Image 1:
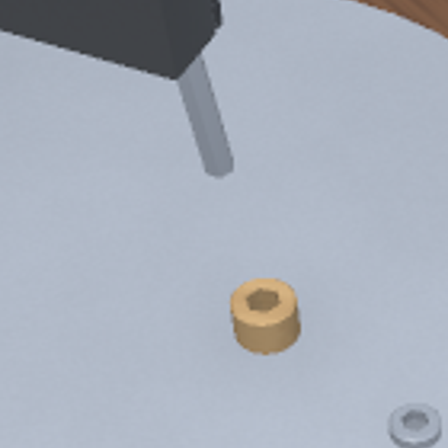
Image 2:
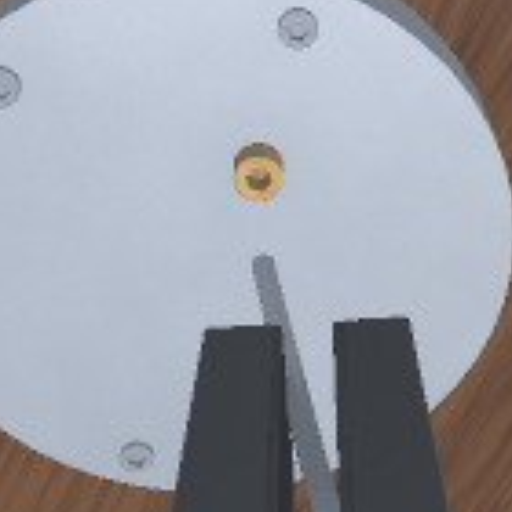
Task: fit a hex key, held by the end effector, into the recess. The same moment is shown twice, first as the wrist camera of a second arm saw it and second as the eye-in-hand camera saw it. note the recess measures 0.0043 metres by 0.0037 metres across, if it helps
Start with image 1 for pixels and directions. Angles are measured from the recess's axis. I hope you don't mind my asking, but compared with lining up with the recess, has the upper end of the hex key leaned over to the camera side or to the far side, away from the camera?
Camera side
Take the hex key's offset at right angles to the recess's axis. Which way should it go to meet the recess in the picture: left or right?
Right
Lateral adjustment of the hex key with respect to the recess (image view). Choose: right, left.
Right
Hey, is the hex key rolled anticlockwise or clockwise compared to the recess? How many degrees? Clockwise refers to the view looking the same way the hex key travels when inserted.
Can't tell exactly from this view: probably between 39° clockwise and 4° clockwise. A closer look or another angle would help.
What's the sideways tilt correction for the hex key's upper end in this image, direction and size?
Right, 5°
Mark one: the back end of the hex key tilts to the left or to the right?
left
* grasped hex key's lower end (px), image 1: (220,167)
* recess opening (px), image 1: (262,299)
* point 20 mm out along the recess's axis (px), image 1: (243,171)
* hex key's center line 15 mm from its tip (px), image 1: (190,71)
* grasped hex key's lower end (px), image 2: (262,262)
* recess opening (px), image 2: (258,180)
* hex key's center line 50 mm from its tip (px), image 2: (323,503)
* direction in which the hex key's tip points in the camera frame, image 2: [-0.23, -0.51, 0.83]
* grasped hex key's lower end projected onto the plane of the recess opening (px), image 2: (262,195)
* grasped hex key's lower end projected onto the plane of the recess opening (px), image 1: (241,294)
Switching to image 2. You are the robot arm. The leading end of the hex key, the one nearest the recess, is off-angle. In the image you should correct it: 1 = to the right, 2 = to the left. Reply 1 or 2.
1
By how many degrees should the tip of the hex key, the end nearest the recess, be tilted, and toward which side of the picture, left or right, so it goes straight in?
8° to the right
